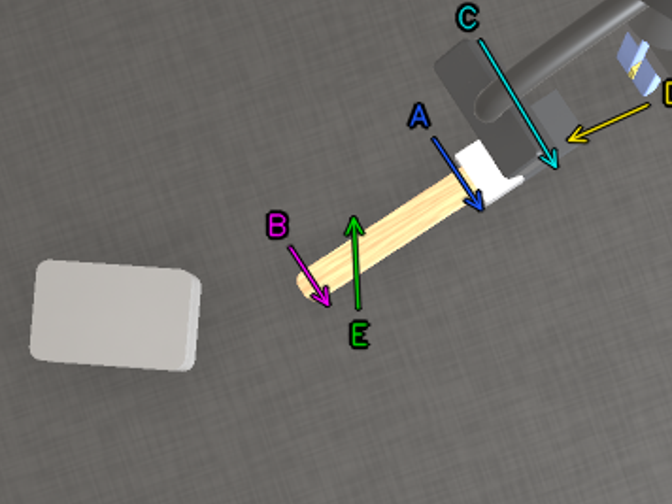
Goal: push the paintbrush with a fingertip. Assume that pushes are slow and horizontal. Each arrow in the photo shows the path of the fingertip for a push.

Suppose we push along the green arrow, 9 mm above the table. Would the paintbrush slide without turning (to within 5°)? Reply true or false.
false
